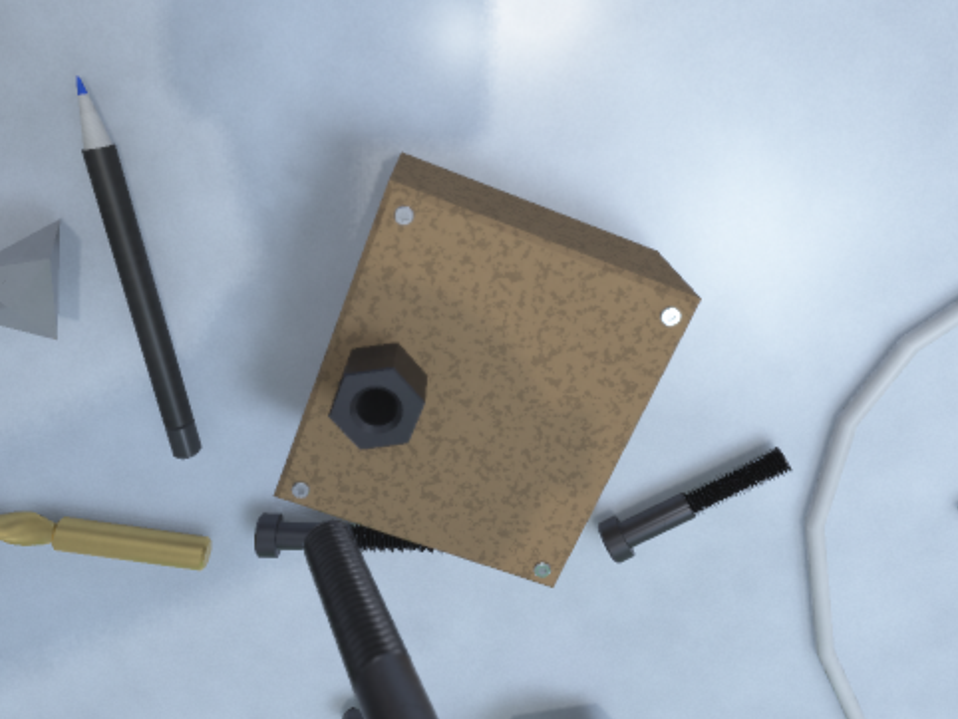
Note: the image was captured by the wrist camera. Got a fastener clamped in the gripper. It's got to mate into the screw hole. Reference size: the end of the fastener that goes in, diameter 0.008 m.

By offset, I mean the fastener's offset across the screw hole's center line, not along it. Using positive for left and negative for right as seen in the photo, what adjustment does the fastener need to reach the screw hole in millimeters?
-3 mm
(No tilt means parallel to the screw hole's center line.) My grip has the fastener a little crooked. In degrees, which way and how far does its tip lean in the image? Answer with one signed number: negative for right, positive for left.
22°
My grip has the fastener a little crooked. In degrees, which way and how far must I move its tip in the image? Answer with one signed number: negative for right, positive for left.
-22°
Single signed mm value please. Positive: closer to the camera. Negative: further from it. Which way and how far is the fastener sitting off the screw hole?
-3
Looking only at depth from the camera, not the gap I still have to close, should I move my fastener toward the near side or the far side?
Toward the near side.
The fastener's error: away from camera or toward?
Away from the camera.
